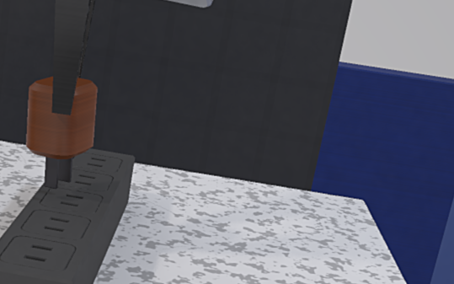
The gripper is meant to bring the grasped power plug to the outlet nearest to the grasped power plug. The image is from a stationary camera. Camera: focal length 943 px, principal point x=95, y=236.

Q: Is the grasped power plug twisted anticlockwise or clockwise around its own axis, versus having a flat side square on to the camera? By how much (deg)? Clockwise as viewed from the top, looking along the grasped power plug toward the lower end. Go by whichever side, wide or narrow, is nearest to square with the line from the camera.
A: 29° clockwise
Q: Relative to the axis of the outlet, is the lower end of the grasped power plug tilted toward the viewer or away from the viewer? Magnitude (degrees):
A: 1° away
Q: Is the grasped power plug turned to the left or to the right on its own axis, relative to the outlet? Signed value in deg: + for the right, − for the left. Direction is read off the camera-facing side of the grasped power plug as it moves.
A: -19
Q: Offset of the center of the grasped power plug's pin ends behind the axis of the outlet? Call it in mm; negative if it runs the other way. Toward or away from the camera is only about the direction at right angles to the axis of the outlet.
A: 2
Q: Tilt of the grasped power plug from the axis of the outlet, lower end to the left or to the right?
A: Right
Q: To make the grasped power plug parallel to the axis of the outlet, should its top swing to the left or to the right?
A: Right
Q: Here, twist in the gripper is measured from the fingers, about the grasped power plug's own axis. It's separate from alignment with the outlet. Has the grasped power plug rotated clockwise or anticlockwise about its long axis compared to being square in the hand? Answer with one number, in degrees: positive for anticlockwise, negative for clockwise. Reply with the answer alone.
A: -25
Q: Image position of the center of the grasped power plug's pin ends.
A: x=57, y=184
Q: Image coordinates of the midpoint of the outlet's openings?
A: x=72, y=200
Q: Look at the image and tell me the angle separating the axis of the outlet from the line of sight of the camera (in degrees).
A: 73
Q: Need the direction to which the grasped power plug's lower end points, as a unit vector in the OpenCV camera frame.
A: [-0.07, 0.93, 0.35]
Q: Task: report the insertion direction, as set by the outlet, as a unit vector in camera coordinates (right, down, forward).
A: [-0.13, 0.93, 0.33]
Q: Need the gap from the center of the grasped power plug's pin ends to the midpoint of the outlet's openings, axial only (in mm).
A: 6
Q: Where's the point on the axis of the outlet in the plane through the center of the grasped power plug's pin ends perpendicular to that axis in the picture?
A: x=73, y=187
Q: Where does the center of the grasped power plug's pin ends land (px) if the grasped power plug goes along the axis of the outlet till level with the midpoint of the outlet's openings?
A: x=56, y=196
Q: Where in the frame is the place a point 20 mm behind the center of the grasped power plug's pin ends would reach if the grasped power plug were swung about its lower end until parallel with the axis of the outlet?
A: x=62, y=142
